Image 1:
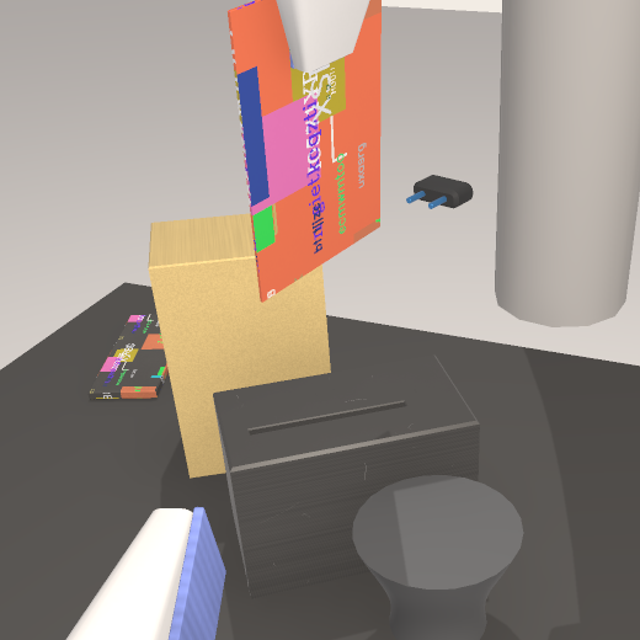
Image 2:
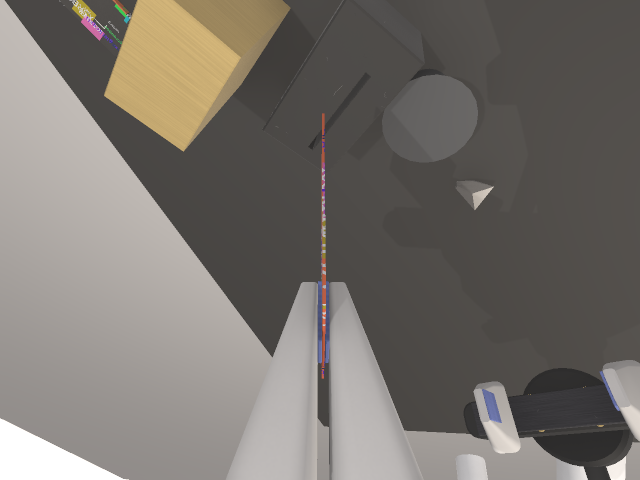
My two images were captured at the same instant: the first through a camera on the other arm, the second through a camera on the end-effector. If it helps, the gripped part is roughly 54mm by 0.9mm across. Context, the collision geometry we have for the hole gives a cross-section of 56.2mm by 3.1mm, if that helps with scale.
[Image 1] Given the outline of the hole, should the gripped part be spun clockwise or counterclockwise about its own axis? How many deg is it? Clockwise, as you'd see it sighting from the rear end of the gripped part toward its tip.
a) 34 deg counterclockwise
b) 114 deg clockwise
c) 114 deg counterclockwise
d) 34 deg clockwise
d

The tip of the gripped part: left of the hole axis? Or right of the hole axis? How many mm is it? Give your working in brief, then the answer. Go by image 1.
Tip at [323, 262], hole at [328, 417]
Gap along the axis ≈ 59.1 mm
Pushed straight in, it lands at [335, 416]
Its miss has a component of 6.8 px right
Scale that way ≈ 2.84 px/mm
Offset = 6.8 / 2.84 = 2.4 mm
Answer: Right, 2.4 mm

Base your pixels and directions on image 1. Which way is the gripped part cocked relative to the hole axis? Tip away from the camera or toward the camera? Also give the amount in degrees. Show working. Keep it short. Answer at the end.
If it were straight, the gripped part would be seen about 66° from end-on
It's seen about 54° from end-on
Its rear end leans 66 - 54 = 12° toward the camera, so its tip points away from the camera
Answer: Away, 12 deg

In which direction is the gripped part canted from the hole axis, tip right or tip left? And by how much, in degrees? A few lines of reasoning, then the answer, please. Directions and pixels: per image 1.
Tip at [323, 262]
50 mm back along its center line: [316, 115]
If it were straight, that would be at [310, 101]
The difference has a component of 4.4 px right
At about 3.56 px/mm, that's 4.4 / 3.56 = 1.2 mm
Its rear end leans asin(1.2 / 50) = 1° that way, so its tip points left
Answer: Left, 1 deg
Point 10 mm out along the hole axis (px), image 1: [326, 393]
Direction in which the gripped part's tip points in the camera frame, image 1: [-0.04, 0.71, 0.71]
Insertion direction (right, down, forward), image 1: [0.01, 0.83, 0.56]
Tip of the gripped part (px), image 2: [322, 166]
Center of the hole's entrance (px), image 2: [336, 114]
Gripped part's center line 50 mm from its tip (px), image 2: [322, 254]
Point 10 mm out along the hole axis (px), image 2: [334, 122]
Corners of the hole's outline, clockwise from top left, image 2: [365, 72], [370, 76], [312, 150], [307, 147]
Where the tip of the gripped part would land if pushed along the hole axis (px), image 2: [339, 111]
